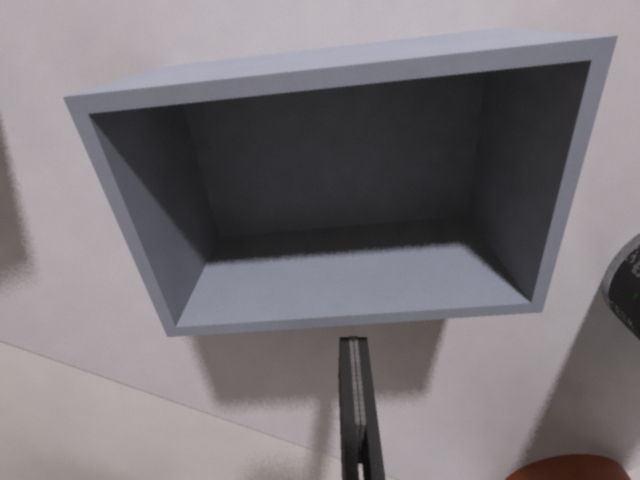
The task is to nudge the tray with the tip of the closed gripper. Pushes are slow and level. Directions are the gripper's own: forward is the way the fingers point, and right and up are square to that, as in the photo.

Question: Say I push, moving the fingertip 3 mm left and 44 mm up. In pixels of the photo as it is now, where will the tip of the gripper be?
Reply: (347, 254)

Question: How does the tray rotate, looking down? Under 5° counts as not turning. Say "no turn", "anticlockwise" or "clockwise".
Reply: no turn
